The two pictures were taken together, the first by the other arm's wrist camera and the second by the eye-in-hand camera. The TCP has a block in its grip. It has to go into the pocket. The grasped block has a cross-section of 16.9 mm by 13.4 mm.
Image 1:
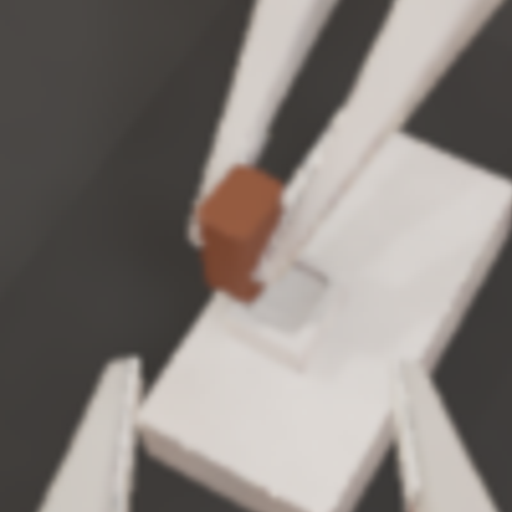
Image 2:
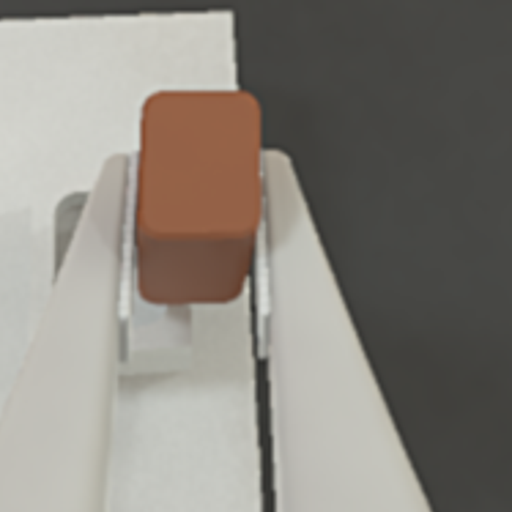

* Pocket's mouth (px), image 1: (287, 295)
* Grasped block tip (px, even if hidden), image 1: (247, 269)
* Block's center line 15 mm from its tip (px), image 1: (243, 234)
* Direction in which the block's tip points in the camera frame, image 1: [-0.05, 0.64, 0.77]
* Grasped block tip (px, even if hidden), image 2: (191, 237)
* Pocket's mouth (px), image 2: (110, 257)
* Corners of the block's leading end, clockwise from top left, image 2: (144, 176), (239, 175), (240, 299), (140, 301)
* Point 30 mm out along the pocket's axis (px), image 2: (105, 167)
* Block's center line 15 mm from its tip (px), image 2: (195, 199)
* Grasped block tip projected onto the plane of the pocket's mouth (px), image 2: (190, 248)
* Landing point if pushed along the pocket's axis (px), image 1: (248, 277)
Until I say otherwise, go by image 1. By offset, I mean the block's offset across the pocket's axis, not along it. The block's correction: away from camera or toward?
Toward the camera.
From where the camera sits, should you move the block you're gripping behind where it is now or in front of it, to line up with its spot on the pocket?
In front
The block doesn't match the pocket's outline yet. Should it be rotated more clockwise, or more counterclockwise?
It should be rotated more counterclockwise.
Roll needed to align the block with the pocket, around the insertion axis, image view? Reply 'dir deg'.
ccw 2.7
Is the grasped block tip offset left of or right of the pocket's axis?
Left
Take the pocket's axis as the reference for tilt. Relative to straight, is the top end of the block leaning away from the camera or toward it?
It leans 2.6 degrees away from the camera.
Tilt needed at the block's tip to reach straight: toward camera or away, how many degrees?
Away, 2.6°
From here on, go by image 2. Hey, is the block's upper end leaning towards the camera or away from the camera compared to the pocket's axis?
Towards
